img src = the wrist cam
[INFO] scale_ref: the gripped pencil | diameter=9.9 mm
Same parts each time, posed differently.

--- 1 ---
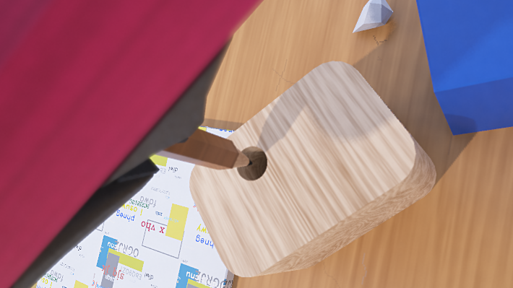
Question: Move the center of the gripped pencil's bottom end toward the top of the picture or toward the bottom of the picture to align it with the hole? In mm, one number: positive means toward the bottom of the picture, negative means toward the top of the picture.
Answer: 0.0
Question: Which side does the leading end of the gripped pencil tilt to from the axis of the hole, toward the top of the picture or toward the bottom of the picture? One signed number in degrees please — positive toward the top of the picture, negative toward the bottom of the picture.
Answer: 0
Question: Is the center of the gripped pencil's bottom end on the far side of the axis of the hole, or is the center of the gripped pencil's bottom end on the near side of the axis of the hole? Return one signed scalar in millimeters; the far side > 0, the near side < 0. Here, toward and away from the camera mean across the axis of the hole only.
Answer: 0.0
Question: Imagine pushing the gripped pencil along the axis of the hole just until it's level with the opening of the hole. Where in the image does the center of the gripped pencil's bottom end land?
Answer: (251, 163)

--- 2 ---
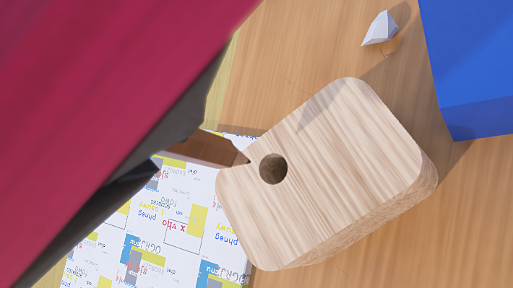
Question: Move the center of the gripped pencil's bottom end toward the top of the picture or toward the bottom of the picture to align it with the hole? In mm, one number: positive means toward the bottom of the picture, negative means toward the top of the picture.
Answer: 0.0
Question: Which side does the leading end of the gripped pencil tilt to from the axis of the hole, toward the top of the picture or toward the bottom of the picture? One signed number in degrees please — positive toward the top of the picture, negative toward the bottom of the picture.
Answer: 0
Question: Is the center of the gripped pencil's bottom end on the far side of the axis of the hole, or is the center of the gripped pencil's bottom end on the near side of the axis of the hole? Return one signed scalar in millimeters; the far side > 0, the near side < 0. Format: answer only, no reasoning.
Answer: 0.0
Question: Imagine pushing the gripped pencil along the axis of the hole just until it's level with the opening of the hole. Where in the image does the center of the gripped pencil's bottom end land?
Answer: (273, 168)

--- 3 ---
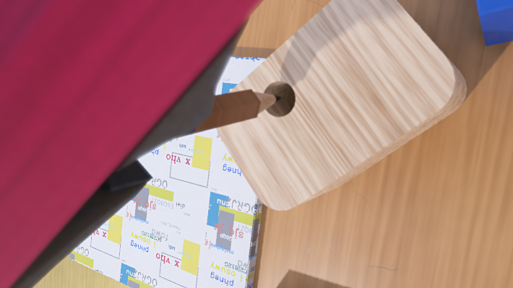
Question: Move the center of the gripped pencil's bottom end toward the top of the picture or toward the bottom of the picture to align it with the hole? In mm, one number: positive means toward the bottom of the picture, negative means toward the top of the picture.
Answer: 0.5
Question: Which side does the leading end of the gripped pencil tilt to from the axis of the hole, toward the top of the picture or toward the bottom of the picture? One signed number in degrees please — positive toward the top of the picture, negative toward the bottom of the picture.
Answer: 9
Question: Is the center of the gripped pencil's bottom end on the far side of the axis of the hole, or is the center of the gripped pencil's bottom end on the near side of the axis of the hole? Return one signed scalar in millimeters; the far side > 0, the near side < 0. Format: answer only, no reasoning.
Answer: -0.3
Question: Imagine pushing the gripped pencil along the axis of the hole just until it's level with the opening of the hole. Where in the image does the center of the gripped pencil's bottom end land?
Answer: (279, 97)

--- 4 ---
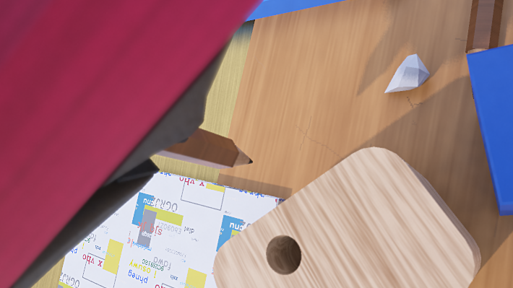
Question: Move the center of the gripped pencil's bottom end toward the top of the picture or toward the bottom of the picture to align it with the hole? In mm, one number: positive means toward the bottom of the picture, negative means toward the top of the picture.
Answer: 27.7
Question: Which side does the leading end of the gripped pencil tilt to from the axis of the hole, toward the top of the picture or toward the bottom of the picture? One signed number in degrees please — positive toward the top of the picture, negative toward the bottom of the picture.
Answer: 0
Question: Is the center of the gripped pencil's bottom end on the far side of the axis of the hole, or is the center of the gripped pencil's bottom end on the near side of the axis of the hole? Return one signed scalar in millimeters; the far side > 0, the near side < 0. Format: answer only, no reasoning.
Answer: 14.8
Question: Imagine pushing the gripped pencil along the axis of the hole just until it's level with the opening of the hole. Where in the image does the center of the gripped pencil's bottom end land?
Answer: (251, 161)
